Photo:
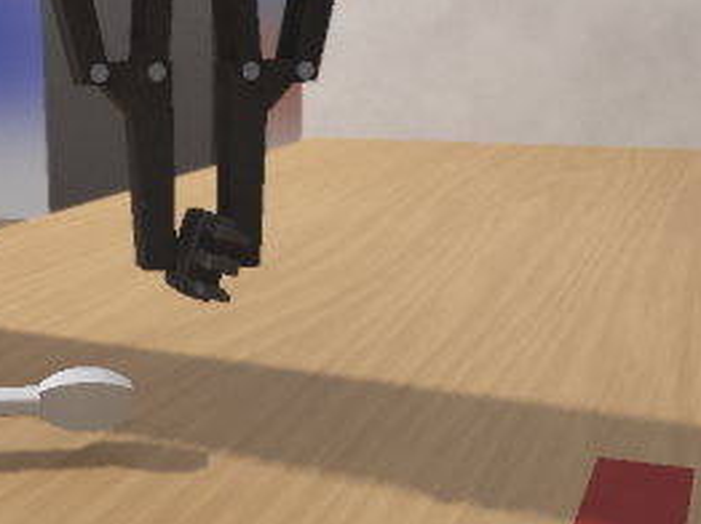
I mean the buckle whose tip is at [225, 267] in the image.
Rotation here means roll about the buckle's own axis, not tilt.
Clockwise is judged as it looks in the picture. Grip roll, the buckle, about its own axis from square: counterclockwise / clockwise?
clockwise

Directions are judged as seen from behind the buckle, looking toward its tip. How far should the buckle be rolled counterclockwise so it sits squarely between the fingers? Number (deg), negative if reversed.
-20
